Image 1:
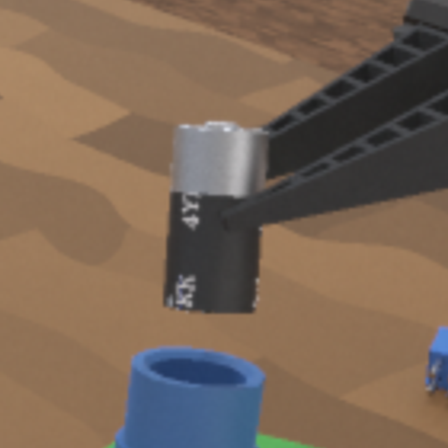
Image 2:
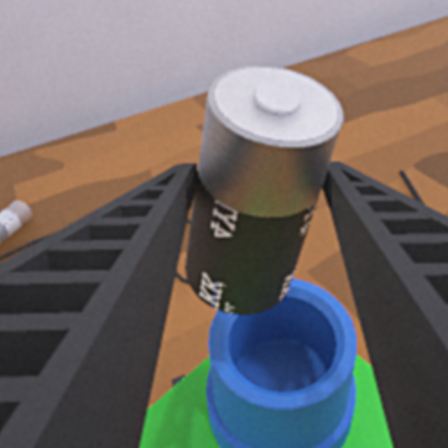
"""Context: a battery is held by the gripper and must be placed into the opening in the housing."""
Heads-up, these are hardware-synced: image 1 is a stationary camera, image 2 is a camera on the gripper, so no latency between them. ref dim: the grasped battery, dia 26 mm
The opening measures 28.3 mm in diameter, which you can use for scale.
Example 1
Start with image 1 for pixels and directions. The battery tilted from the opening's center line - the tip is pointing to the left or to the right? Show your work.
Tip at [209, 308]
50 mm back along its center line: [221, 128]
If it were straight, that would be at [232, 132]
The difference has a component of 11.4 px to the left
At about 3.68 px/mm, that's 11.4 / 3.68 = 3.1 mm
Its tail end leans asin(3.1 / 50) = 4° that way, so its tip points to the right
So: Right
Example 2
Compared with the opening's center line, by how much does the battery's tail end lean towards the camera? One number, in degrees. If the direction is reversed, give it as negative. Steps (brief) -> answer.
If it were straight, the battery would be seen about 75° from end-on
It's seen about 84° from end-on
Its tail end leans 84 - 75 = 9° further from the camera, so its tip points nearer to the camera
So: -9
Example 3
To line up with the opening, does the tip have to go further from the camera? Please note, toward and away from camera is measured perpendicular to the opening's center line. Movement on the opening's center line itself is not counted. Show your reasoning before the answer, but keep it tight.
Image 1: tip at [209, 308], opening at [198, 367]
Image 2: tip at [238, 269], opening at [282, 335]
Let g be the gap along the axis, d the offset away from image 1's camera, and s the offset to the right in image 1
s ≈ 0.8 mm
In image 1 it looks 16.5 mm out along the axis: 0.96 g + 0.29 d = 16.5
In image 2 it looks -11.1 mm across the axis (right is positive): 0.92 d - 0.39 s = -11.1
Solving: g = 20.7 mm, d = -11.7 mm
So: Yes
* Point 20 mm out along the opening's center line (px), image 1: [207, 300]
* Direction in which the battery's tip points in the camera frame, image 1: [-0.06, 0.99, 0.13]
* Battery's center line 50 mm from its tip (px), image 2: [276, 101]
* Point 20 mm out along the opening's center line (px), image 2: [283, 286]
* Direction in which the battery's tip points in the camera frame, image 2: [-0.18, 0.77, 0.61]
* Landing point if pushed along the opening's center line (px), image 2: [241, 321]
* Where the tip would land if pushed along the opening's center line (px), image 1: [199, 380]
